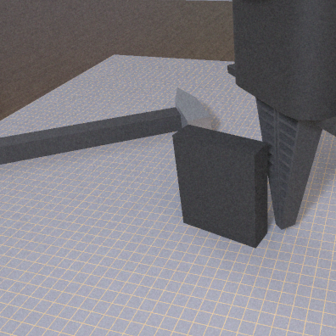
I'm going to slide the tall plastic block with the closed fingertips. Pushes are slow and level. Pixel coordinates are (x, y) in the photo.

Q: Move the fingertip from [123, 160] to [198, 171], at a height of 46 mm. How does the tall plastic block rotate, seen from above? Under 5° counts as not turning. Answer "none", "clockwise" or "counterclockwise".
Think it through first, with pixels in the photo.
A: In the photo, it goes mostly right.
The center of mass is at [221, 186]. Projected to the push's height, it's at [221, 174].
The push's line passes through the center of mass.
Pushing right, through the center of mass, slides it with almost no turn.
Answer: none
